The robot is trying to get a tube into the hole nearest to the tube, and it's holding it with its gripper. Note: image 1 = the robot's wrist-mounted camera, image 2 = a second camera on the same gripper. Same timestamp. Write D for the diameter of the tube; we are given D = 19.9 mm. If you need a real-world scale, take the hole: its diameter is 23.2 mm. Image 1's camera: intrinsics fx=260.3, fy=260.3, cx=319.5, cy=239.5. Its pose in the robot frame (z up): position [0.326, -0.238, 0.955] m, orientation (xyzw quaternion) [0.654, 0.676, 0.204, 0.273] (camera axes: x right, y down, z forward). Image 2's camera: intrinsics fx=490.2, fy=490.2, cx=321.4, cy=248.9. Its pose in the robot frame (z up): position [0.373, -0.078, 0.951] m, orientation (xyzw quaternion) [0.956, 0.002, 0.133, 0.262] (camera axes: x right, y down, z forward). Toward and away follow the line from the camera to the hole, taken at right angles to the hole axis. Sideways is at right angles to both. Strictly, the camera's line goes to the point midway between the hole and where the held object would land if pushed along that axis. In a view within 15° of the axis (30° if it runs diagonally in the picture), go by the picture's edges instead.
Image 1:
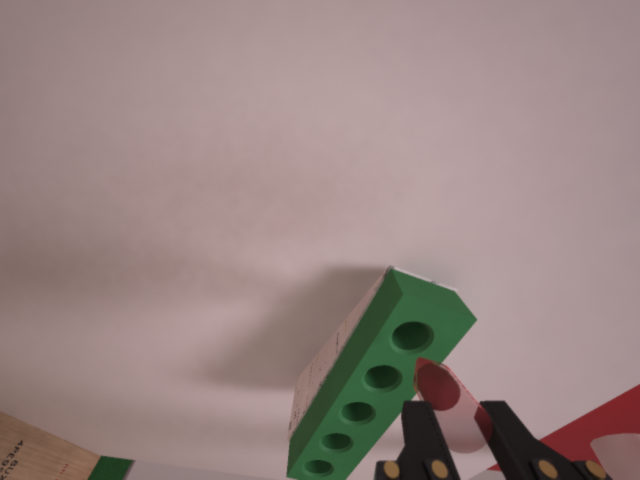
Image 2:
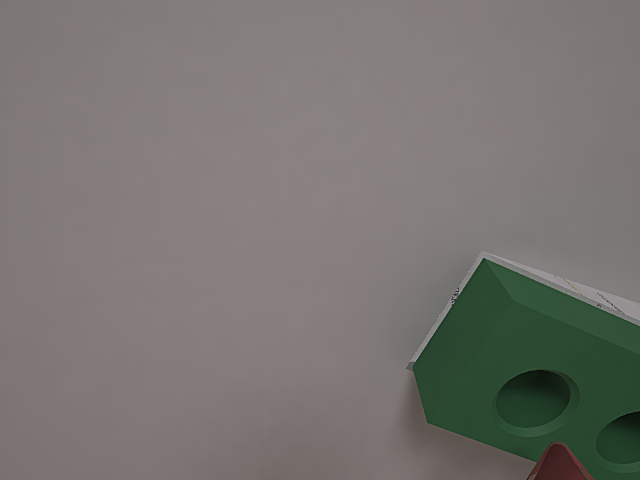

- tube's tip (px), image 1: (420, 361)
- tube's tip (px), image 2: (557, 447)
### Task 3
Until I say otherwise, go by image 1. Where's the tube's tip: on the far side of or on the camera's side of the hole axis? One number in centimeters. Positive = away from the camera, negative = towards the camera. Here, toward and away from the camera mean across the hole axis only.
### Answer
-0.05
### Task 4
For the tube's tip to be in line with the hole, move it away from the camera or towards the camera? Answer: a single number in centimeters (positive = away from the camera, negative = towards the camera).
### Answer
0.05
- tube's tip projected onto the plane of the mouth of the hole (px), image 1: (410, 338)
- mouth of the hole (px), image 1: (411, 338)
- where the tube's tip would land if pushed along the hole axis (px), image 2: (534, 405)
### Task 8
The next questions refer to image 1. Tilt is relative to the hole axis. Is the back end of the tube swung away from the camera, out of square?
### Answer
No
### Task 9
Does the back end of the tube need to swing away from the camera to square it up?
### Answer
Yes
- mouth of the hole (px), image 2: (535, 404)
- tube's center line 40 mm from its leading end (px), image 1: (457, 417)
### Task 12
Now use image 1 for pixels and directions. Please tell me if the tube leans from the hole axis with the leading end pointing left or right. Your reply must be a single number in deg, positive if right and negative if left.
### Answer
-7
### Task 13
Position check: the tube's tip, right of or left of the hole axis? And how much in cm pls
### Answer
left, 0.04 cm
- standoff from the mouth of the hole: 1.68 cm
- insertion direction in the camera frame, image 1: [0.00, -0.41, 0.91]
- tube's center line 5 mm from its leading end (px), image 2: (559, 461)
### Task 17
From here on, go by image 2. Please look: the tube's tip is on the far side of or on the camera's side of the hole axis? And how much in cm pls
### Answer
far side, 0.04 cm
